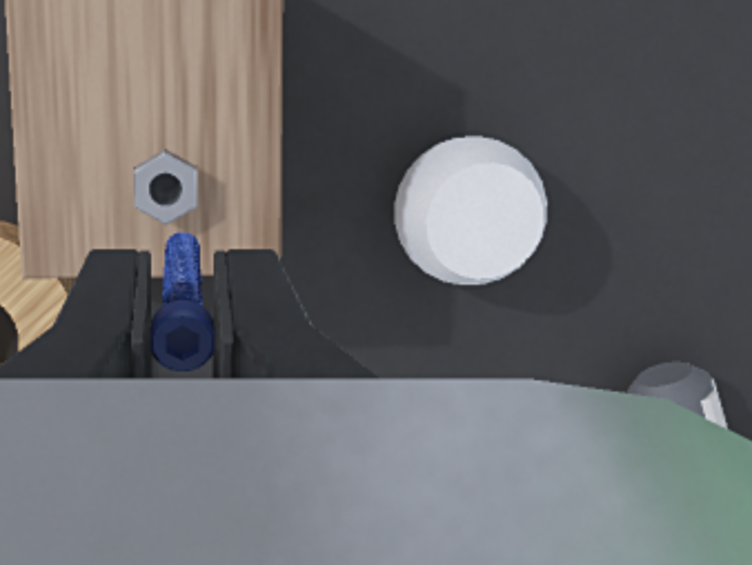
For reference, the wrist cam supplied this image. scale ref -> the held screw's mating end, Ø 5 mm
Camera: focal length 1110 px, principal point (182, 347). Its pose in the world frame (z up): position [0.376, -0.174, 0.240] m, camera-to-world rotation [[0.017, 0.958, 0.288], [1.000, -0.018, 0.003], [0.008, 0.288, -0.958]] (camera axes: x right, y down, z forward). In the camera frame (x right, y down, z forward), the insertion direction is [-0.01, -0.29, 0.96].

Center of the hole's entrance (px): (165, 189)
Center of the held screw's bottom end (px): (182, 247)
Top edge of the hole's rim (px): (165, 172)
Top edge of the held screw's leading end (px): (182, 231)
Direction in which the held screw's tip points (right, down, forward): [0.00, -0.42, 0.91]
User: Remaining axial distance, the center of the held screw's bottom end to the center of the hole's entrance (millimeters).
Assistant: Hard to tell from nearly end-on: roughly 30 to 51 mm. A look from the side would help.
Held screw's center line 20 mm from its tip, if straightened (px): (183, 280)
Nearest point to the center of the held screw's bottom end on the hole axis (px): (163, 230)
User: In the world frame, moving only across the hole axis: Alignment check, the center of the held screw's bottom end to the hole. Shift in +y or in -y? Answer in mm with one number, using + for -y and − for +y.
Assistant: 2.6
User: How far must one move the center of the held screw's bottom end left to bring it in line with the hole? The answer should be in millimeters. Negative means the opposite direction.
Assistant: 2.7
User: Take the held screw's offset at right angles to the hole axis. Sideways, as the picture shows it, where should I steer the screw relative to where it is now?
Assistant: Further left
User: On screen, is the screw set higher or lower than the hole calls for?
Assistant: lower
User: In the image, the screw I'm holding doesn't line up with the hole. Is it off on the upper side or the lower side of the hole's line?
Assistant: lower
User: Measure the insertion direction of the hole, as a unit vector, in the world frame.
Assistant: [0.00, 0.00, -1.00]
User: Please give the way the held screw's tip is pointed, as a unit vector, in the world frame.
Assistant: [-0.14, 0.01, -0.99]
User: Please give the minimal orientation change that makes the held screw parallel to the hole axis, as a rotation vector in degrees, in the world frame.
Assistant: [-1, -8, 0]
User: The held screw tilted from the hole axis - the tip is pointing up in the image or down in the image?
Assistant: Up
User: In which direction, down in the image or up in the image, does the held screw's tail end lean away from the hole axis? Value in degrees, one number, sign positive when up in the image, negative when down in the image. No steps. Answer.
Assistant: -7.9
